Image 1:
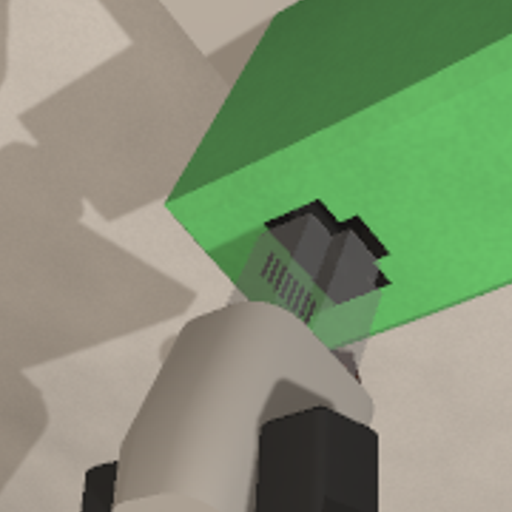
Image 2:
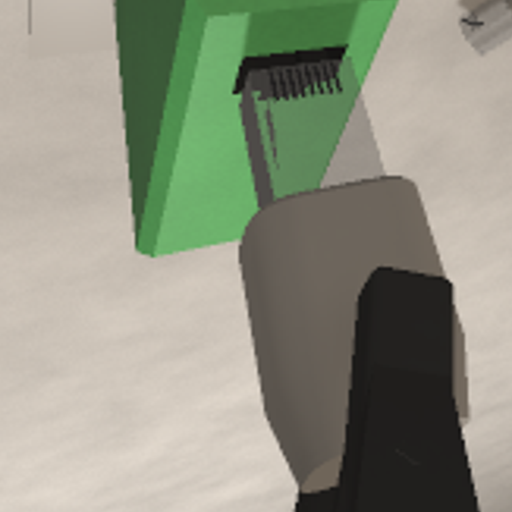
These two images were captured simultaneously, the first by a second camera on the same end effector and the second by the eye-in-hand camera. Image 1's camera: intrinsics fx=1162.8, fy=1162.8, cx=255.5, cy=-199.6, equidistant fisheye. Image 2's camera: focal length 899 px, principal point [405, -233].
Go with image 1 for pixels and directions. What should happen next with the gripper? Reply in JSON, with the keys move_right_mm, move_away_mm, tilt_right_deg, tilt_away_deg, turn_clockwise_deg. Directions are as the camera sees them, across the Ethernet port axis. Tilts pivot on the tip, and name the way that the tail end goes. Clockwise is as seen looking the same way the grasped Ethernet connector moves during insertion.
{"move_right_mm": 0.2, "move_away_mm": 0.0, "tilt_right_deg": 0, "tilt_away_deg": 0, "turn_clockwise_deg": 0}
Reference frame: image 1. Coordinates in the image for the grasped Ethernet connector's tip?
[321, 263]
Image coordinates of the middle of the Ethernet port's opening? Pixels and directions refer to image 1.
[327, 254]
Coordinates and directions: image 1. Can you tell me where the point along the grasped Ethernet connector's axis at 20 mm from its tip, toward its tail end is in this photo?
[261, 412]
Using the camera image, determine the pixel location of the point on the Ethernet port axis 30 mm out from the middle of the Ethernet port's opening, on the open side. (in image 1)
[232, 488]
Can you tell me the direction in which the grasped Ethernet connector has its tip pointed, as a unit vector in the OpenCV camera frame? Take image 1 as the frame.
[0.29, -0.33, 0.90]
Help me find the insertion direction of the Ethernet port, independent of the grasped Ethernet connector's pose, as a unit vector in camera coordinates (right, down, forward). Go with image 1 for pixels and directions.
[0.29, -0.33, 0.90]
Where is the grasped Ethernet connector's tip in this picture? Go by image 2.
[294, 80]
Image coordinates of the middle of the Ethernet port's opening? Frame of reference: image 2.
[290, 69]
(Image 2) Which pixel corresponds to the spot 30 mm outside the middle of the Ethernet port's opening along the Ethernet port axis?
[362, 366]
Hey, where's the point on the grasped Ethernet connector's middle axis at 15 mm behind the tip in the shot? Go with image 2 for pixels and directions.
[327, 214]
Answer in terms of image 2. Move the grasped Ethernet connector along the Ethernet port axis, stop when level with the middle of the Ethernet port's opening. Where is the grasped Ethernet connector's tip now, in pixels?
[291, 68]
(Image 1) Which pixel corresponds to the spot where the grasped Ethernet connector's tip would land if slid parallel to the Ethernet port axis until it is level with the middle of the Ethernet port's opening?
[325, 253]
